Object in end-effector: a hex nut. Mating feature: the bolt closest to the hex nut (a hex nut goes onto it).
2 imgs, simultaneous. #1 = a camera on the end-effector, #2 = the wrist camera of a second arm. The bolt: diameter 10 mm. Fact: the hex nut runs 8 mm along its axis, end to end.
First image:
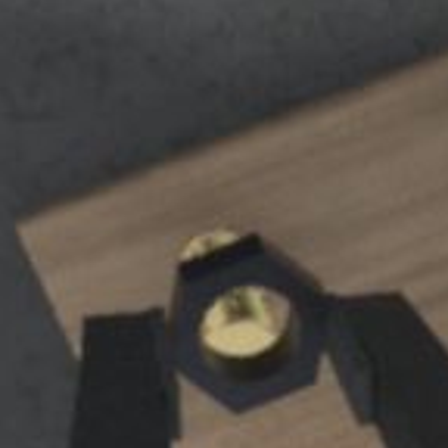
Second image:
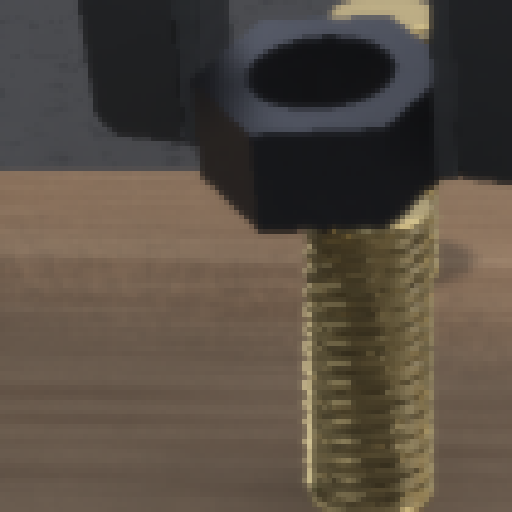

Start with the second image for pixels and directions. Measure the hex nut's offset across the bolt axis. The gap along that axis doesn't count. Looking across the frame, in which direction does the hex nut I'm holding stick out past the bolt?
To the left.
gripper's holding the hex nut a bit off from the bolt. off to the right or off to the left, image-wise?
to the left
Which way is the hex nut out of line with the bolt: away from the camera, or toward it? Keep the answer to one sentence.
It is out of line toward the camera.
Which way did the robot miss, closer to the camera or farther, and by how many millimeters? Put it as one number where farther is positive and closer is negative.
-9.0 mm
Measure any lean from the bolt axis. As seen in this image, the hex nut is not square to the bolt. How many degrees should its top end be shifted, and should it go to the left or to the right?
3 degrees, to the right
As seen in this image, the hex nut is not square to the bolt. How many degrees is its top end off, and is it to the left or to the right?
3 degrees, to the left
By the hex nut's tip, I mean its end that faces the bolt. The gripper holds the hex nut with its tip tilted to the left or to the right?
The tip is tilted to the right.
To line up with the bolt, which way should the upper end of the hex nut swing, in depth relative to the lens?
Away from the lens
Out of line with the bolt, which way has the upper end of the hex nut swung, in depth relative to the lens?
Toward the lens
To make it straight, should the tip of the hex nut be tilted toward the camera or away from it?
The tip should be tilted 9° toward the camera.
